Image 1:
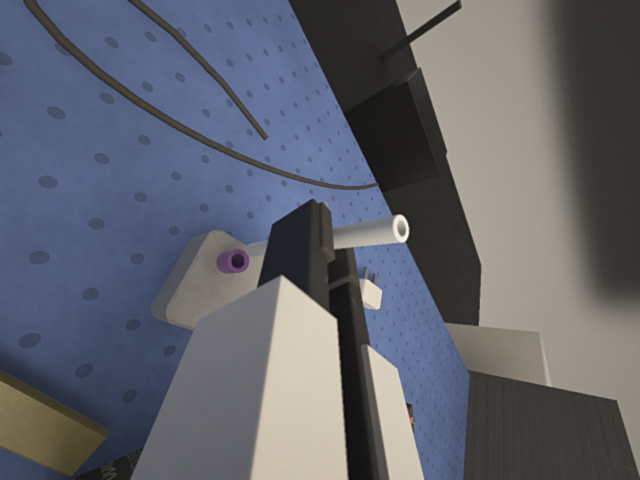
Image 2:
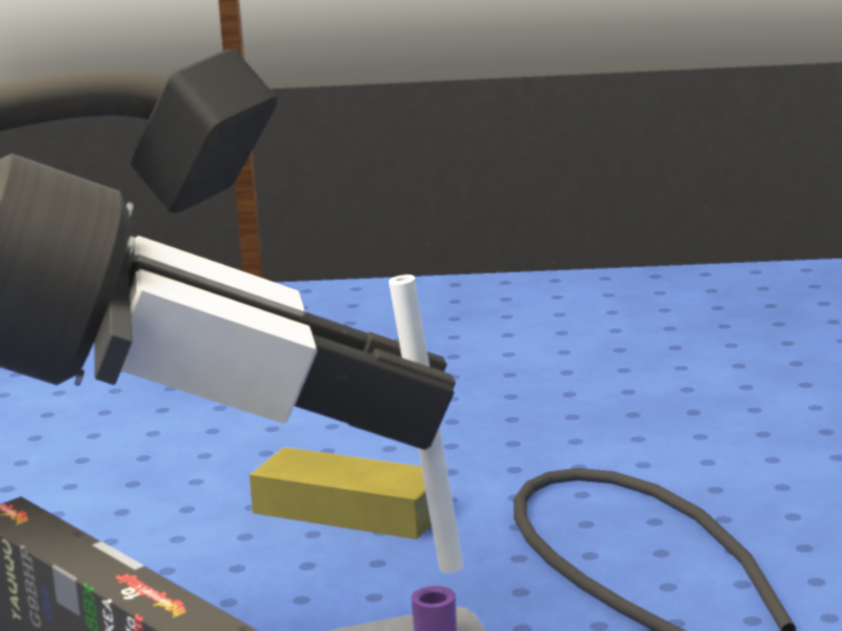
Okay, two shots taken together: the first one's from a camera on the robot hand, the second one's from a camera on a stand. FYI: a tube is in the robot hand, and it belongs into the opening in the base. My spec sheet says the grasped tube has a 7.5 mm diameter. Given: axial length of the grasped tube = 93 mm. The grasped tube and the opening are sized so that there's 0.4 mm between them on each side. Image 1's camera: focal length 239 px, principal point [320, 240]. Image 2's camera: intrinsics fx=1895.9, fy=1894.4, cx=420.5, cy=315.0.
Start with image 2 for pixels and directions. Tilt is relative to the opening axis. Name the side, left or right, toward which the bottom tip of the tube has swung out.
right
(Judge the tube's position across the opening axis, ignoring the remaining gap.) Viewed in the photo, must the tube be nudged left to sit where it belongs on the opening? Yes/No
Yes
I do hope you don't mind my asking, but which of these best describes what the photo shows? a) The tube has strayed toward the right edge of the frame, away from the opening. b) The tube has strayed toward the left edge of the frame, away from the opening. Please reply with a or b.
a
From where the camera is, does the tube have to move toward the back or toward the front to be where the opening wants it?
front
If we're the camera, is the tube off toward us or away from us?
away from us
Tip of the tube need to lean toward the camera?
No
